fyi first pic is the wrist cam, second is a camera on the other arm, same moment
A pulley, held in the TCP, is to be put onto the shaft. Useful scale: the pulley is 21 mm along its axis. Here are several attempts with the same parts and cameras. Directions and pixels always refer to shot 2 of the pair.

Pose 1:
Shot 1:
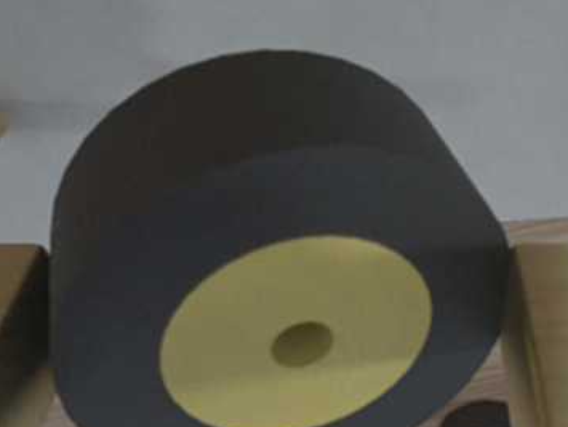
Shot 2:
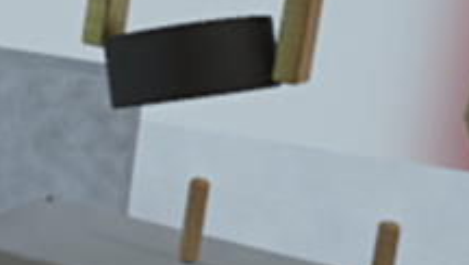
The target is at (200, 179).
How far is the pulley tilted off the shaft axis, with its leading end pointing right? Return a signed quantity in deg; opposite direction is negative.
17

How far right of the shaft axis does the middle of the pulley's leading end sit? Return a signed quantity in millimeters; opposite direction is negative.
-5.1

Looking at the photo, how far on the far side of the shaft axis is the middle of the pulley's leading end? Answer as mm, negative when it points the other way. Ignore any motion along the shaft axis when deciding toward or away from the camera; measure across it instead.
-7.0

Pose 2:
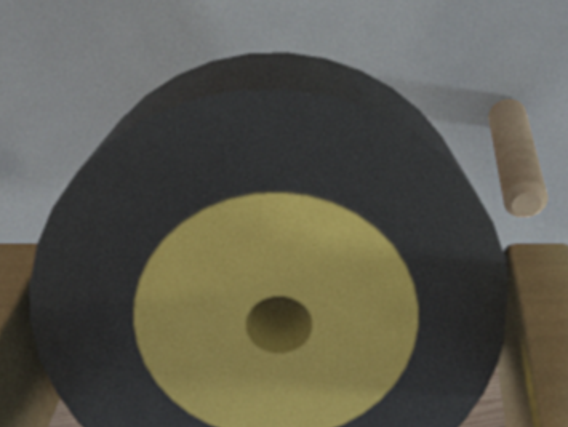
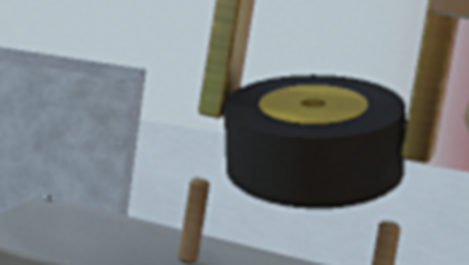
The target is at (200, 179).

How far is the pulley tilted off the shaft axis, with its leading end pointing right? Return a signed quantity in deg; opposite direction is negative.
10

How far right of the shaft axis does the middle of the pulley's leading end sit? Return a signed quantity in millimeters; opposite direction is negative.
32.6

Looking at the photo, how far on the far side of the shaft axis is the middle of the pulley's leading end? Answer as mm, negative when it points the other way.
-9.4

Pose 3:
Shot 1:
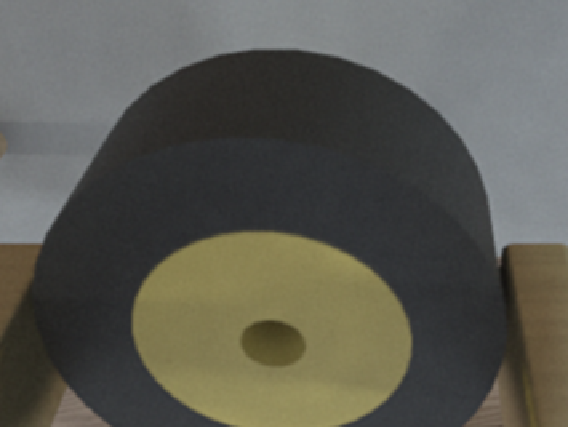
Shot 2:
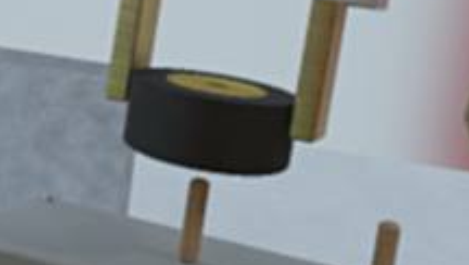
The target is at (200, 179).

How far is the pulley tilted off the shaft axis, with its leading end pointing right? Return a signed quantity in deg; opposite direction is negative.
0

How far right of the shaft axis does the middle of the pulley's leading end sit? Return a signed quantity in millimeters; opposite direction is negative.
0.1

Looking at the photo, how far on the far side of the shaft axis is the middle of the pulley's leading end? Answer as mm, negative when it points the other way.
-2.4

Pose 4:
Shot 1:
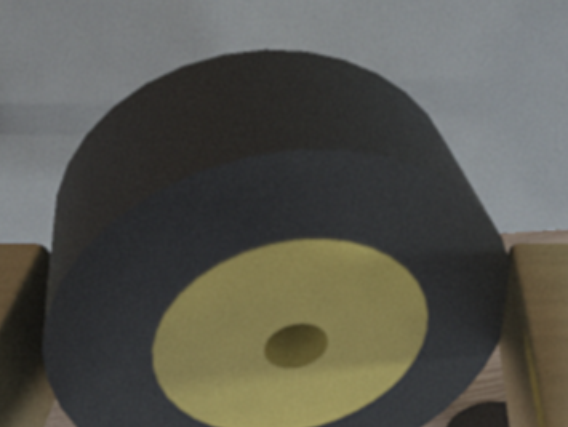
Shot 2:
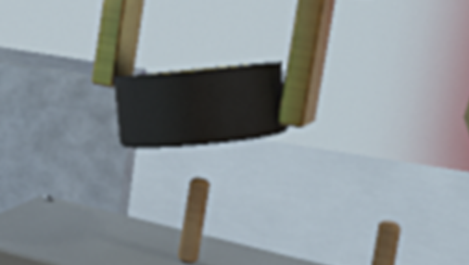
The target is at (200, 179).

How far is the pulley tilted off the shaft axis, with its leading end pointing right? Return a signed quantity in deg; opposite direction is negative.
15

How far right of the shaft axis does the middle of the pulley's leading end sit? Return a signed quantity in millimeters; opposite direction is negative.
-1.1

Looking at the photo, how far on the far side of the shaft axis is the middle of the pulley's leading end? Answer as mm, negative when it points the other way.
-2.6

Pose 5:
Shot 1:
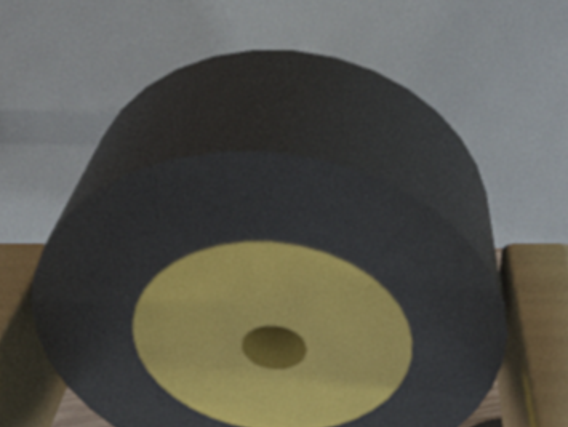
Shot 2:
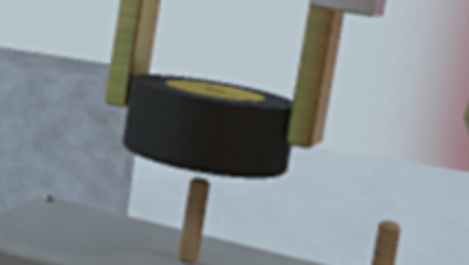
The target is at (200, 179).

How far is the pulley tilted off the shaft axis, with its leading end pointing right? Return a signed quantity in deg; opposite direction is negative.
0

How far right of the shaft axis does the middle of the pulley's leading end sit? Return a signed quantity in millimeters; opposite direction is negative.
0.0

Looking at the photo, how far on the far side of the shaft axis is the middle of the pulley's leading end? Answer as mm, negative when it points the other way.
0.0
